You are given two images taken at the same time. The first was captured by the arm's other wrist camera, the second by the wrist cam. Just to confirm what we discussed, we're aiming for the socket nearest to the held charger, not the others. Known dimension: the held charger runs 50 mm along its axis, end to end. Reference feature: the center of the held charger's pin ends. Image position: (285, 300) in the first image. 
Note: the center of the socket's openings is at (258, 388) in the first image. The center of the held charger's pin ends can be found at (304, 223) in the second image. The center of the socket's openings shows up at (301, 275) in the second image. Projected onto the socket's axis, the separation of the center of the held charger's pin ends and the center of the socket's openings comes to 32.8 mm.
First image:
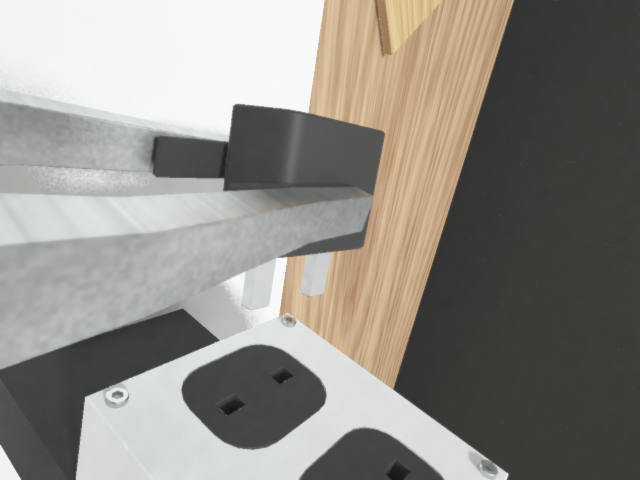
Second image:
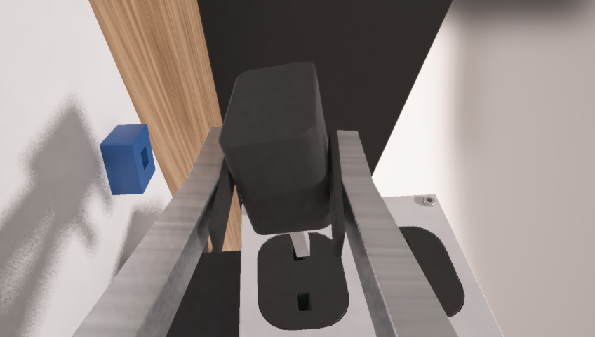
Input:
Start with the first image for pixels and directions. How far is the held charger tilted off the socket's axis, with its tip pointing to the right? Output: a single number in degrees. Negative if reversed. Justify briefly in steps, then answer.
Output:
Tip at (285, 300)
30 mm back along its center line: (301, 194)
If it were straight, that would be at (315, 201)
The difference has a component of 15.5 px to the left
At about 3.84 px/mm, that's 15.5 / 3.84 = 4.0 mm
Its tail end leans asin(4.0 / 30) = 8° that way, so its tip points to the right
Answer: 8

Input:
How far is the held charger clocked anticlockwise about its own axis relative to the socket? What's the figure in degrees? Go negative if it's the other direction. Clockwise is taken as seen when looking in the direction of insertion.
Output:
-6

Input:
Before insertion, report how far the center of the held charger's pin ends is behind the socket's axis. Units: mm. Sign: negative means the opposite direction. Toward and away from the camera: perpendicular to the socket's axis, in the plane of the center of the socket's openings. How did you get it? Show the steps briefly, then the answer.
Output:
The first image: tip at (285, 300), socket at (258, 388)
The second image: tip at (304, 223), socket at (301, 275)
Let g be the gap along the axis, d the offset away from the first image's camera, and s the offset to the right in the first image
s ≈ 0.0 mm
In the first image it looks 24.4 mm out along the axis: 0.75 g + 0.67 d = 24.4
In the second image it looks 0.1 mm across the axis (right is positive): -0.66 d + 0.75 s = 0.1
Solving: g = 32.7 mm, d = -0.2 mm
Answer: -0.2

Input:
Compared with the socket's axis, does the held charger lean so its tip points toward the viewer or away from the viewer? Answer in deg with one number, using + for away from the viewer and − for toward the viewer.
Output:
-9

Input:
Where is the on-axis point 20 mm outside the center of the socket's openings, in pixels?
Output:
(274, 336)

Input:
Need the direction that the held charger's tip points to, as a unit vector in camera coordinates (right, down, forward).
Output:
[-0.16, 0.96, 0.22]

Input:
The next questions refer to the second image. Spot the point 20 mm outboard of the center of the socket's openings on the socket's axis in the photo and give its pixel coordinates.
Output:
(302, 245)

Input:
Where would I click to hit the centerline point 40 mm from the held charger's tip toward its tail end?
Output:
(278, 128)

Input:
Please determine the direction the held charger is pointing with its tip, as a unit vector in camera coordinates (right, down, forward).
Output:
[0.18, 0.75, 0.64]

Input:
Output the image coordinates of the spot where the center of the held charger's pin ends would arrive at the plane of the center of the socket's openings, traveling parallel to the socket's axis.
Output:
(301, 276)

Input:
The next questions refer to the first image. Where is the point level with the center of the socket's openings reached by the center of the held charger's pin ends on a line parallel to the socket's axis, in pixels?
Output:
(258, 388)

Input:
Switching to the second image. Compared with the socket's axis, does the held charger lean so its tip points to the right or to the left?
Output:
Right
